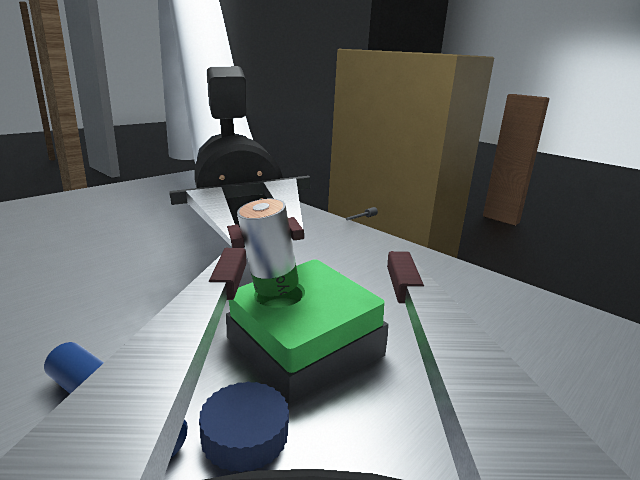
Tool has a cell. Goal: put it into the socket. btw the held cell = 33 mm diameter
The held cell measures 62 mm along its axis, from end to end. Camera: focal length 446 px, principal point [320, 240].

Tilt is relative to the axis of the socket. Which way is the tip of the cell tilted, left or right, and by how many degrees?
Right, 6.3 degrees
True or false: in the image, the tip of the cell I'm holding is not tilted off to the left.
True
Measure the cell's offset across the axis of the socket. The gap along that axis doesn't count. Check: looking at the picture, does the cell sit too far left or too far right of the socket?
Too far left
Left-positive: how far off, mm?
2 mm
